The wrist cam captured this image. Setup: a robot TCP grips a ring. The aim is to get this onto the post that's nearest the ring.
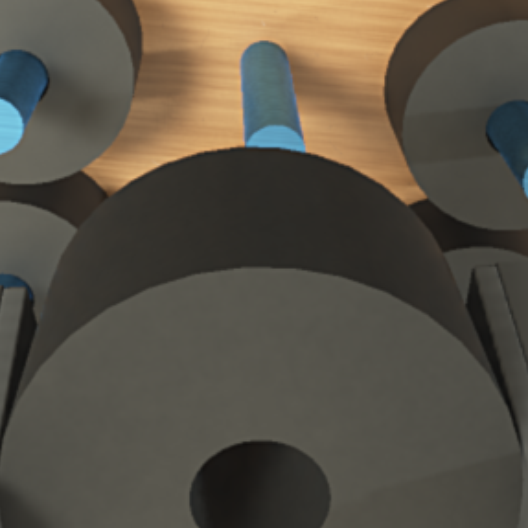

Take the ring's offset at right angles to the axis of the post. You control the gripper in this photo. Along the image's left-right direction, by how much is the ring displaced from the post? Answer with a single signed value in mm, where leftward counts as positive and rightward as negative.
+5.3 mm
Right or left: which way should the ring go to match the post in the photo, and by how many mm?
Right, 5.3 mm
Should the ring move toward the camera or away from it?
away
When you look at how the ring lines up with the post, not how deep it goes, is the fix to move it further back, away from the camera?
Yes
